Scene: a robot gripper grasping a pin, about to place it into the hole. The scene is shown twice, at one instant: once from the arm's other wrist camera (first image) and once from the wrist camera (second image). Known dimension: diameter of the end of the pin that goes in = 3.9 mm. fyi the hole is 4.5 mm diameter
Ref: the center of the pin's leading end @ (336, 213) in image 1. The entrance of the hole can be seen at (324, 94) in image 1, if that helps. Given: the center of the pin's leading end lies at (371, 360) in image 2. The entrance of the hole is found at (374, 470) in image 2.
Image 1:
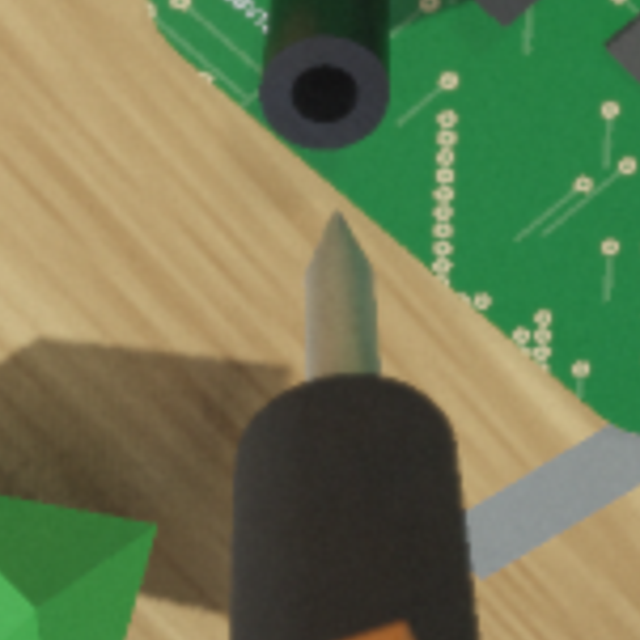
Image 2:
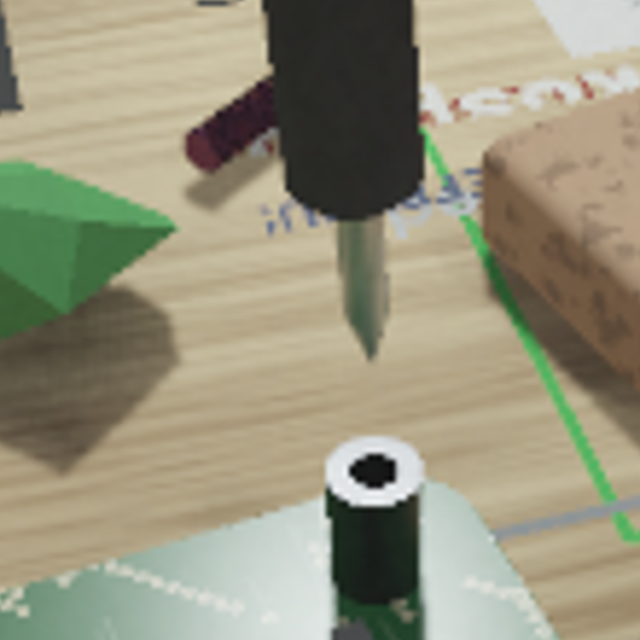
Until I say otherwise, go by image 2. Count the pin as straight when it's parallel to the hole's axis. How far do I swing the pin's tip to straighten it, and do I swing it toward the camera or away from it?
2°, toward the camera
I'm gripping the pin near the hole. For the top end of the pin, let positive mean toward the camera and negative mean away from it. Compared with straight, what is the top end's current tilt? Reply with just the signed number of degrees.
2
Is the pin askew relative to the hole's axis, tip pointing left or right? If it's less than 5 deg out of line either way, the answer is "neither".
neither
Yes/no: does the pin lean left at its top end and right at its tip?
yes
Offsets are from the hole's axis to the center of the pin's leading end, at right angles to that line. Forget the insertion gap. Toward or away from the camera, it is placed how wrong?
Too much toward the camera
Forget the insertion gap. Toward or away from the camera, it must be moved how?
Away from the camera
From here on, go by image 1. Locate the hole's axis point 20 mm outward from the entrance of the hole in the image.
(315, 280)
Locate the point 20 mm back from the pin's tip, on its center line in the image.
(347, 464)
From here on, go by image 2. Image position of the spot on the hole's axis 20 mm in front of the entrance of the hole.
(370, 298)
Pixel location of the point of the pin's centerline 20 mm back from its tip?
(354, 170)
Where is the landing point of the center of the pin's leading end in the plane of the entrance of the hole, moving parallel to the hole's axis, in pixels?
(373, 479)
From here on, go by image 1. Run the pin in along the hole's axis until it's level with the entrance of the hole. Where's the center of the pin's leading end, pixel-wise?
(340, 89)
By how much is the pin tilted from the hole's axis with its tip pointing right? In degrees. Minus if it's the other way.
-3
